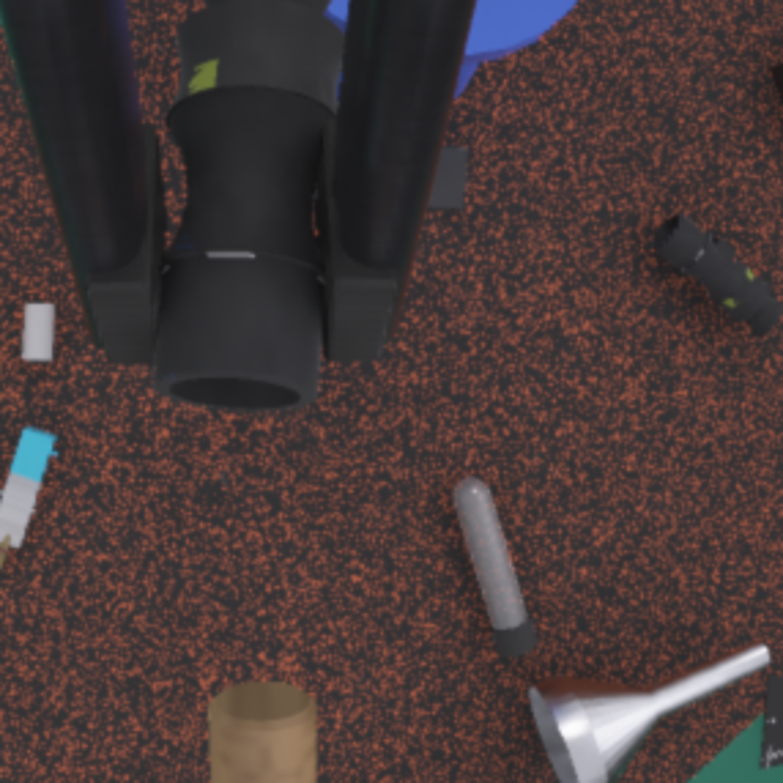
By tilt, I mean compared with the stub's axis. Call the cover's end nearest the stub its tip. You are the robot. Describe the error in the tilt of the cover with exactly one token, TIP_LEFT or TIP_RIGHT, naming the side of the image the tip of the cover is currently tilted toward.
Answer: TIP_LEFT
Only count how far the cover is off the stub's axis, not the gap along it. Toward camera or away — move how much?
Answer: 2.7 mm away from the camera.
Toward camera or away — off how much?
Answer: 2.7 mm toward the camera.
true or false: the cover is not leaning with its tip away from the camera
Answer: true
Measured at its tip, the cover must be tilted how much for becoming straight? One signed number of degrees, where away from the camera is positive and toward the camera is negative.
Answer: +20.8°
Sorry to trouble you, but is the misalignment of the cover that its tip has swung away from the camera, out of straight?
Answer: No
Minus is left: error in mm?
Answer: -2.5 mm
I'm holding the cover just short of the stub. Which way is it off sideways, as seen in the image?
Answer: Left.
